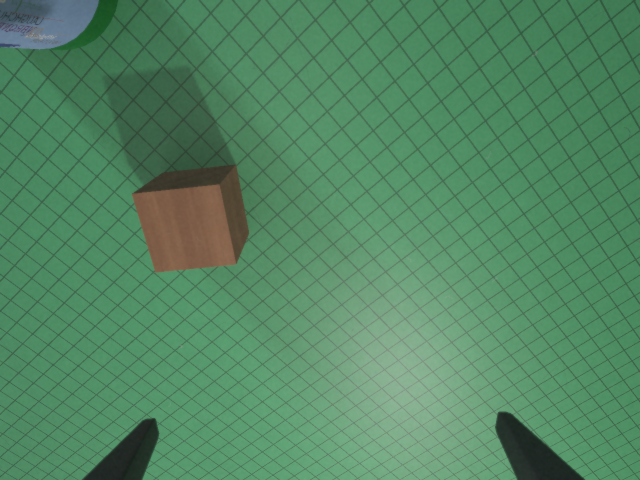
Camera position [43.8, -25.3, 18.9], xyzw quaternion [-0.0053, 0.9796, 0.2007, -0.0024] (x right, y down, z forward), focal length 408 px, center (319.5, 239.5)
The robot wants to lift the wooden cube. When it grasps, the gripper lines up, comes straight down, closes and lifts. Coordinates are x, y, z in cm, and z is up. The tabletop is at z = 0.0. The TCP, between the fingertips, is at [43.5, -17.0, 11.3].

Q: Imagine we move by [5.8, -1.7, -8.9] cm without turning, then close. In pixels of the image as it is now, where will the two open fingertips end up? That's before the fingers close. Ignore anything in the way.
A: [91, 229] and [287, 225]

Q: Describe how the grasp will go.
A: It's held firmly, and lifts cleanly.

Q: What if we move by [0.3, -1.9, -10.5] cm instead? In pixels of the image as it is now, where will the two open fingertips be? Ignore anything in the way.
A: [226, 213] and [407, 209]

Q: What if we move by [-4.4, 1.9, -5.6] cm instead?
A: [327, 348] and [542, 343]
